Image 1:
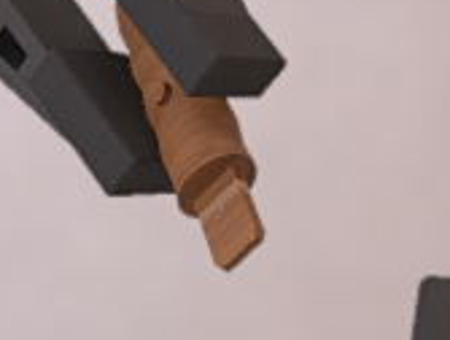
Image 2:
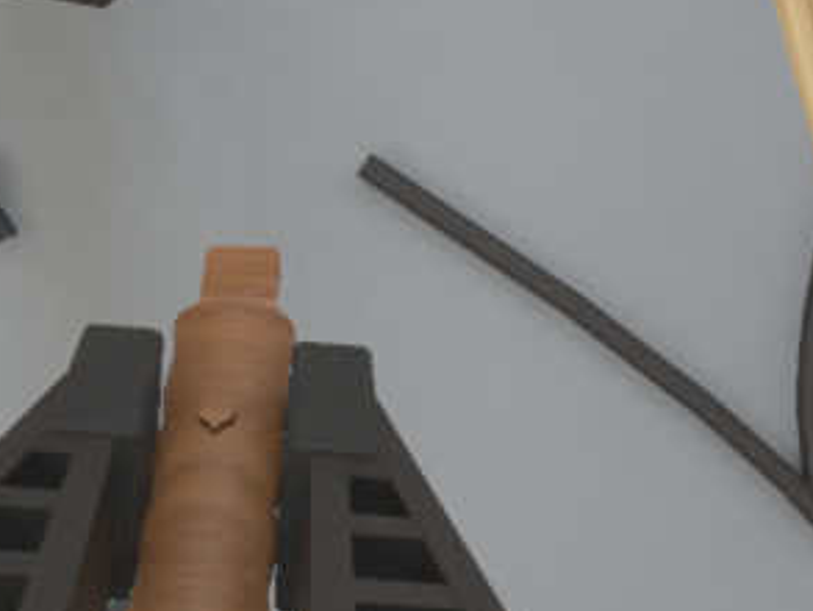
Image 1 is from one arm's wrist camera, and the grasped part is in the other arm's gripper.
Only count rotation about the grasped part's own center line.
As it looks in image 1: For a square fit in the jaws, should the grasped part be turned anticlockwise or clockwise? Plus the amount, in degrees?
anticlockwise, 5°
